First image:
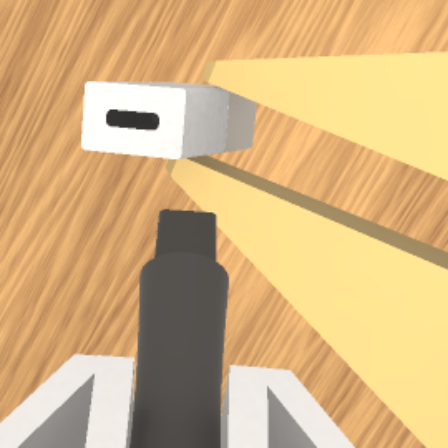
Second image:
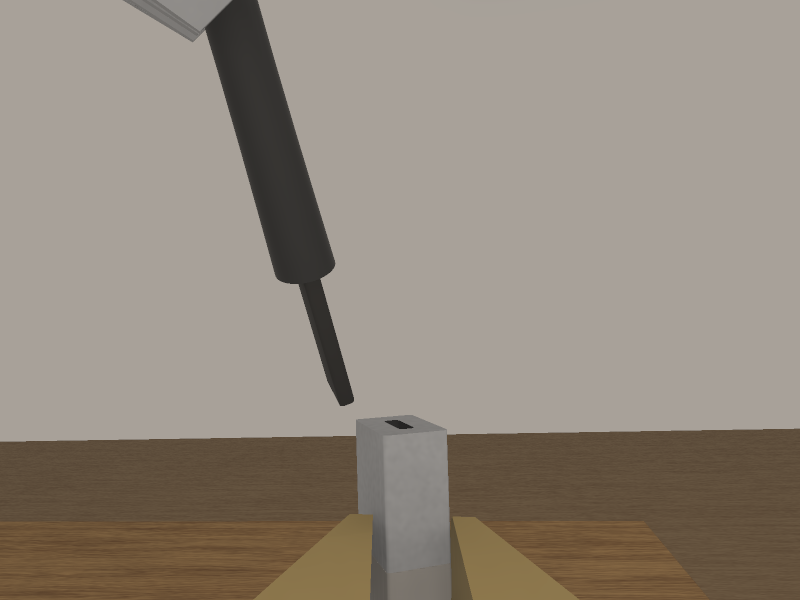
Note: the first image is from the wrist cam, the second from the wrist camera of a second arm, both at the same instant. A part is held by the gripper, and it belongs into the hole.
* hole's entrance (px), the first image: (132, 119)
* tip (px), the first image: (187, 217)
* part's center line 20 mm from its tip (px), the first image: (182, 321)
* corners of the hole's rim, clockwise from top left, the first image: (106, 108), (159, 113), (158, 131), (105, 126)
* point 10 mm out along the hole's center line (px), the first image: (91, 122)
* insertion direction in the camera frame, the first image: [0.42, -0.16, 0.89]
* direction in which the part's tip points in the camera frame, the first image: [0.09, -0.49, 0.87]
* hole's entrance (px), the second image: (398, 424)
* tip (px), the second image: (340, 391)
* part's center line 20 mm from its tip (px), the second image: (280, 183)
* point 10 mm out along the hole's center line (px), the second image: (396, 333)
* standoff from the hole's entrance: 5 mm
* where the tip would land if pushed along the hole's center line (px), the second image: (342, 446)
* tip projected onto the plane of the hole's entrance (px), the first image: (205, 212)
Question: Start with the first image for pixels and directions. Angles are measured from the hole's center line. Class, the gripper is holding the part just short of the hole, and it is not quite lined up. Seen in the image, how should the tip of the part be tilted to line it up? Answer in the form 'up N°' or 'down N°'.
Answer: down 22°
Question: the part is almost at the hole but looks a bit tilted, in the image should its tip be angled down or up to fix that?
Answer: its tip should be angled down.
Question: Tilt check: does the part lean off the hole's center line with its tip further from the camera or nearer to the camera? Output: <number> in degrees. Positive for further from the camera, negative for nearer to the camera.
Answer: 16
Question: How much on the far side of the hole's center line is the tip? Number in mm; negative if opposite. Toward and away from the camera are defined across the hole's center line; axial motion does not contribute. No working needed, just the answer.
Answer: -6
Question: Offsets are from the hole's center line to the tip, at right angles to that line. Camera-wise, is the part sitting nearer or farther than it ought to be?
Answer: nearer
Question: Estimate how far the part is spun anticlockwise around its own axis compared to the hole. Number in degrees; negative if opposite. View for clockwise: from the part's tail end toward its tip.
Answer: -3
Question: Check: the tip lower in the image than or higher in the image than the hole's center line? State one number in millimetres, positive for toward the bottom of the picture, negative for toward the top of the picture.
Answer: 10
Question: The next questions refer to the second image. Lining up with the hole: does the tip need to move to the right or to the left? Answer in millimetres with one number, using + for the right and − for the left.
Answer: 6
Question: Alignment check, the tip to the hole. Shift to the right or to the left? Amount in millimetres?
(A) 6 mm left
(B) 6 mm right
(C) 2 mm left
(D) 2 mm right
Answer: B
